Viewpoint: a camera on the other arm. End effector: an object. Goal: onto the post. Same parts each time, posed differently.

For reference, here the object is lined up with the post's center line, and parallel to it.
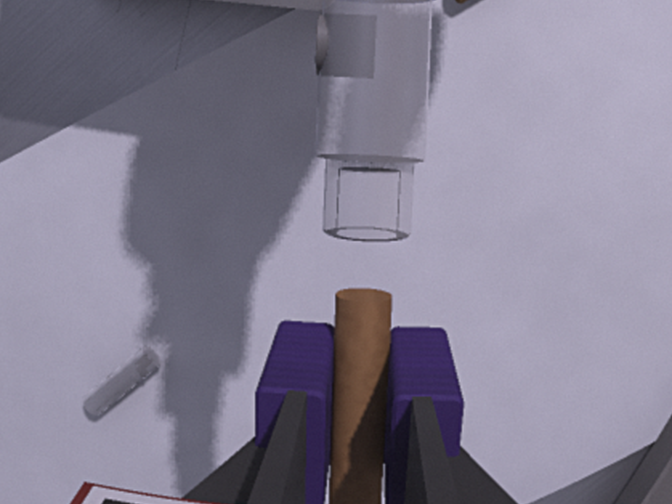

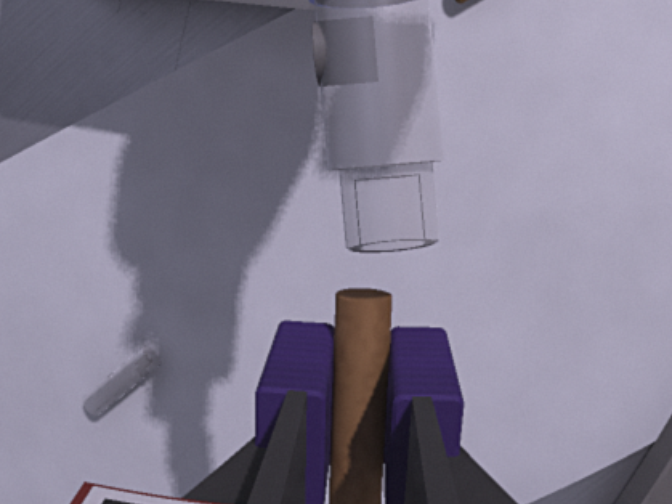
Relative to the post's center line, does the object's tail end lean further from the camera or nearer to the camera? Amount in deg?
3° further

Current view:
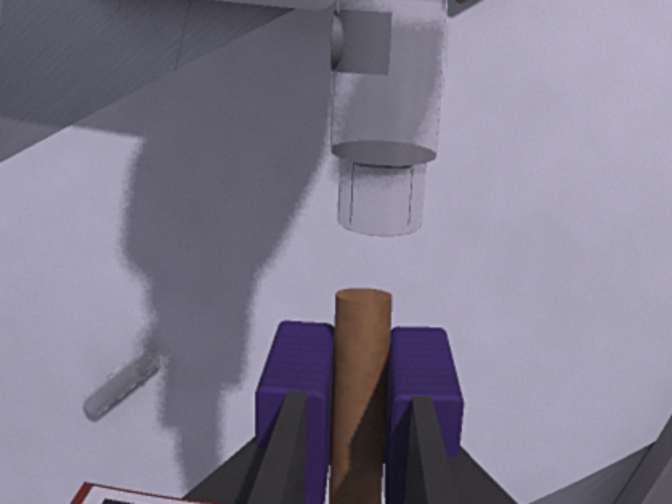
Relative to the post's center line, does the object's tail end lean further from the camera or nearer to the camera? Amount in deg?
10° nearer

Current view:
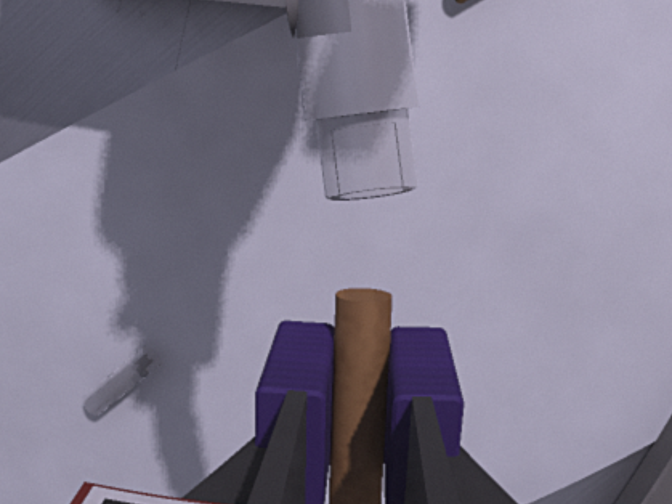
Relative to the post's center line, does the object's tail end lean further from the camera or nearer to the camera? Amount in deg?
1° further

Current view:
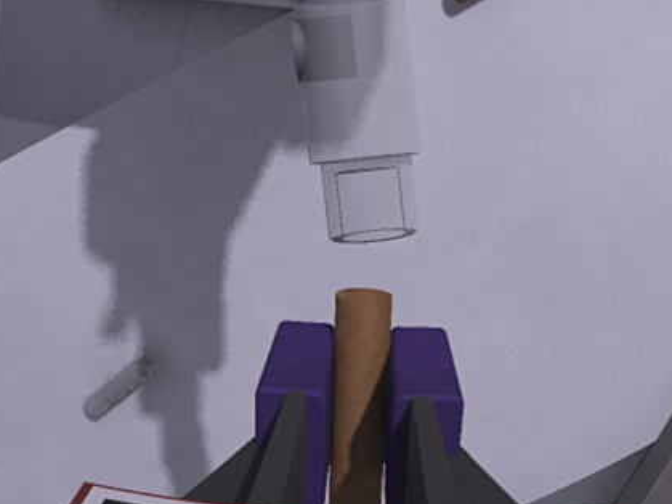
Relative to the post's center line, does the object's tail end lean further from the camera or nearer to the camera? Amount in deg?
2° further

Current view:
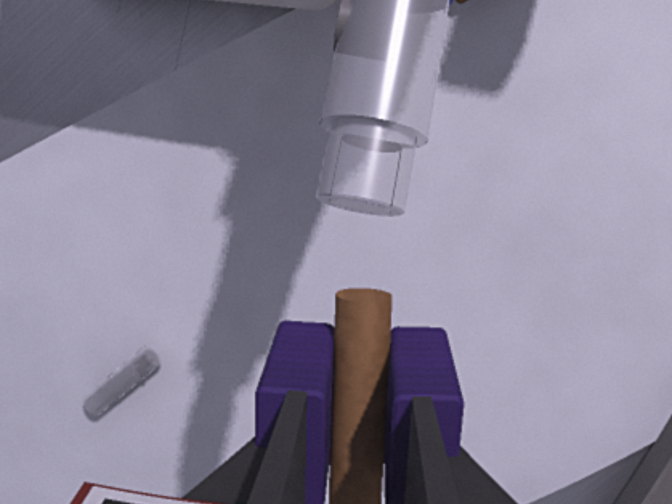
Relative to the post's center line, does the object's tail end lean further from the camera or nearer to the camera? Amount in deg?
17° further
